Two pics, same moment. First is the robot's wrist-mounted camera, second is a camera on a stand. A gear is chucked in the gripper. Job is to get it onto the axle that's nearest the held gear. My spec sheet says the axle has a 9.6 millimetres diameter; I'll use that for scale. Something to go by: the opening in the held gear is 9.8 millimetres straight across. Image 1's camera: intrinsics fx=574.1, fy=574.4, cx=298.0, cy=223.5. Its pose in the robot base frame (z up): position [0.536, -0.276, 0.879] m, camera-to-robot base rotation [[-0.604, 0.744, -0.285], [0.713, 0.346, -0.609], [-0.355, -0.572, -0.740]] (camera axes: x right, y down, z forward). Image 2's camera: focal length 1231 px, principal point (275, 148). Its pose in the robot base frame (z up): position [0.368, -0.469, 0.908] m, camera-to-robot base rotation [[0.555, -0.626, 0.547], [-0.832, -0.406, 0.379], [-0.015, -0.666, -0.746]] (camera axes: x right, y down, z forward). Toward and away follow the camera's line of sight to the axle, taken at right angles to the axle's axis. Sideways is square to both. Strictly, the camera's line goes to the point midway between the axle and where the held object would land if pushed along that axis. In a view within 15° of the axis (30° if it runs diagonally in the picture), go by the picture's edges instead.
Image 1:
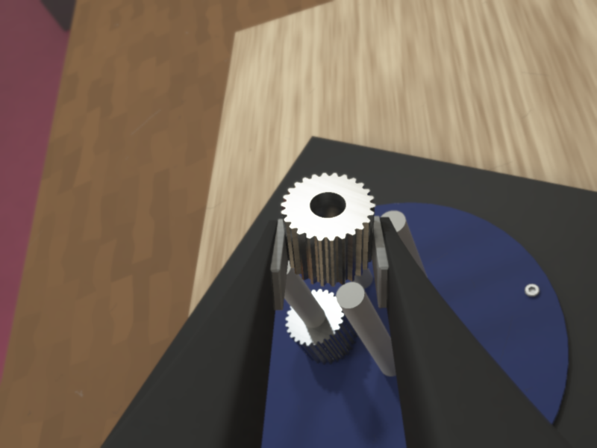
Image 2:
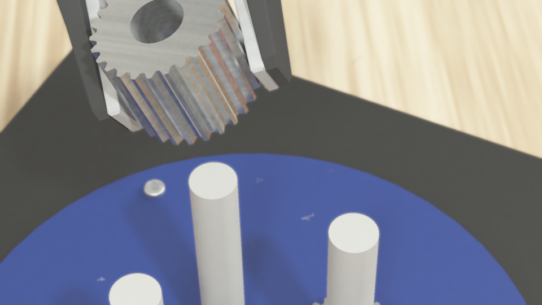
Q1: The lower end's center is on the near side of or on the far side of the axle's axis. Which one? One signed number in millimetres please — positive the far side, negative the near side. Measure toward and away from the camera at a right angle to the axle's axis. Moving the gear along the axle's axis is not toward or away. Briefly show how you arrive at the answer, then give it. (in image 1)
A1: Image 1: lower end at (329, 252), axle at (350, 295)
Image 2: lower end at (196, 88), axle at (213, 180)
Let g be the gap along the axis, d the offset away from image 1's camera, and s the offset to the right in image 1
s ≈ 1.4 mm
In image 1 it looks 13.6 mm out along the axis: 0.55 g + 0.83 d - 0.01 s = 13.6
In image 2 it looks 16.9 mm out along the axis: 0.65 g - 0.69 d - 0.31 s = 16.9
Solving: g = 25.9 mm, d = -0.7 mm
Answer: -0.7
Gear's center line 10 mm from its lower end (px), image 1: (328, 229)
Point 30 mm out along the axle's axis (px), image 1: (319, 244)
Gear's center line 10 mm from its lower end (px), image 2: (177, 55)
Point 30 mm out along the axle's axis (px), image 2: (204, 72)
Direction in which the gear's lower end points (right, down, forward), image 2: [0.30, 0.55, 0.78]
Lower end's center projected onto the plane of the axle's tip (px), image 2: (204, 180)
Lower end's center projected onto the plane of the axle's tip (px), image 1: (354, 295)
